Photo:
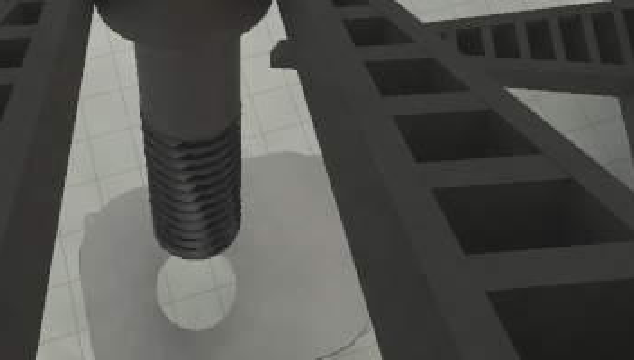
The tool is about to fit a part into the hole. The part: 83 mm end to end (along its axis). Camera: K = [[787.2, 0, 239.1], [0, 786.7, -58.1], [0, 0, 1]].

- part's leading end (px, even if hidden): (197, 222)
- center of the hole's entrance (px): (196, 286)
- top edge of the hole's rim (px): (197, 244)
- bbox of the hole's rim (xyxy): [156, 244, 236, 329]
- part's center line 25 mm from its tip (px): (193, 148)
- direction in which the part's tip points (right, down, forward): [0.00, 0.81, 0.58]
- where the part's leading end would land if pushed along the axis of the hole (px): (193, 265)
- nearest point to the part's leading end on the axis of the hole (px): (201, 247)

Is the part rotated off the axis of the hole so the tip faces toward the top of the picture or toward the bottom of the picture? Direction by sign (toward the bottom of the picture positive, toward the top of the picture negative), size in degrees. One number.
21

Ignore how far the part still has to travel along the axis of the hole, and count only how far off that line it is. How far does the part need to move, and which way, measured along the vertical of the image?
5.2 mm toward the bottom
